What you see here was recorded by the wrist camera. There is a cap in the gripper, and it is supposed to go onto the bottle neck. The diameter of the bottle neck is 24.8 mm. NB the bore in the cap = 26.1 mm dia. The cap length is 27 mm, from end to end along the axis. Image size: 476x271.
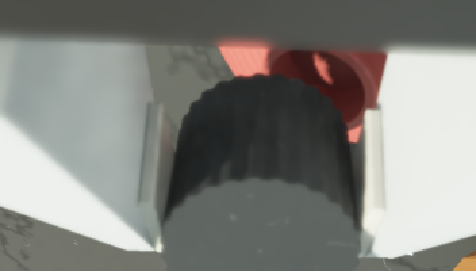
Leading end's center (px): (264, 144)
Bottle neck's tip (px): (316, 89)
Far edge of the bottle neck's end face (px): (298, 125)
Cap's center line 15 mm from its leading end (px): (262, 200)
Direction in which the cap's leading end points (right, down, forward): [0.00, -0.66, 0.75]
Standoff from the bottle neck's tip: 0.0182 m
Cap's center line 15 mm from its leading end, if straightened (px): (234, 204)
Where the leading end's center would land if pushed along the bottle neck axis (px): (294, 83)
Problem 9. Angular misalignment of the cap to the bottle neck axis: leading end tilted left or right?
Left
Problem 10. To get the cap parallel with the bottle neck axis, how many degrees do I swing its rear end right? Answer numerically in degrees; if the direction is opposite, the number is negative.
-15.4
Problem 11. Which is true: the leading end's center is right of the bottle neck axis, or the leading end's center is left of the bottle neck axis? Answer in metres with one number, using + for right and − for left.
-0.0045
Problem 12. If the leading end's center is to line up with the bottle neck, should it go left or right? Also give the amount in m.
0.0045 m right
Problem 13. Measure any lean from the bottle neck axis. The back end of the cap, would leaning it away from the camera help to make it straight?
Yes
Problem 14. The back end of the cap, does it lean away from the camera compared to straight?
No
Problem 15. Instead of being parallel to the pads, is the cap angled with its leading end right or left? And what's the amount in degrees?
0.0°
